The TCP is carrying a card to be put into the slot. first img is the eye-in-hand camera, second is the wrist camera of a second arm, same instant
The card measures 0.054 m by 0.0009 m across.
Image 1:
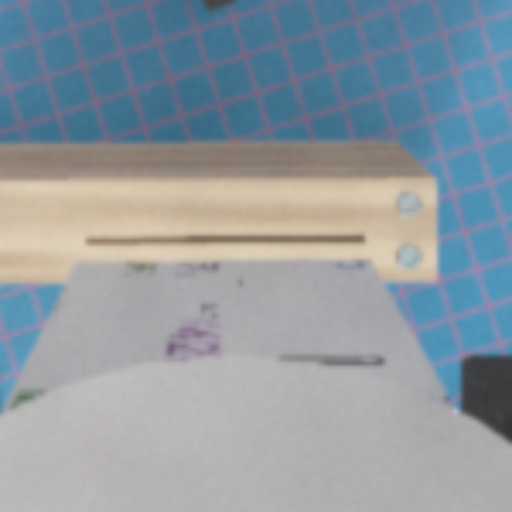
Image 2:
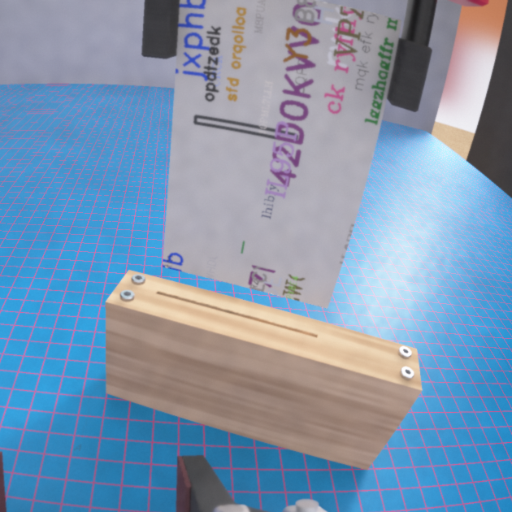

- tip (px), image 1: (223, 262)
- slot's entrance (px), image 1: (226, 239)
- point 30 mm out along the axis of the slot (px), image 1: (225, 286)
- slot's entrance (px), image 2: (236, 313)
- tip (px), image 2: (244, 286)
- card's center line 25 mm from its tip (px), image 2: (258, 215)
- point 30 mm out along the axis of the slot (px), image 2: (253, 232)
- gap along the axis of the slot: 10 mm
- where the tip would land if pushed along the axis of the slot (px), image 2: (238, 311)
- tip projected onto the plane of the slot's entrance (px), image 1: (223, 248)

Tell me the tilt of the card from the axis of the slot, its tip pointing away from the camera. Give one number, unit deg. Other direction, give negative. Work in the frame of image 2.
0

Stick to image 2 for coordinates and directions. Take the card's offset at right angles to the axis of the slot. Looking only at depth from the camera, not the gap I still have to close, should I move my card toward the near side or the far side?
Toward the near side.

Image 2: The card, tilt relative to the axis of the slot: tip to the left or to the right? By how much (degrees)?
1° right

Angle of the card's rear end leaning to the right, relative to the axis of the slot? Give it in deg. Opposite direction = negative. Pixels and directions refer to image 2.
-1

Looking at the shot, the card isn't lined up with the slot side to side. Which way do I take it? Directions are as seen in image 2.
Left

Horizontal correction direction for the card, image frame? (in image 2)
left
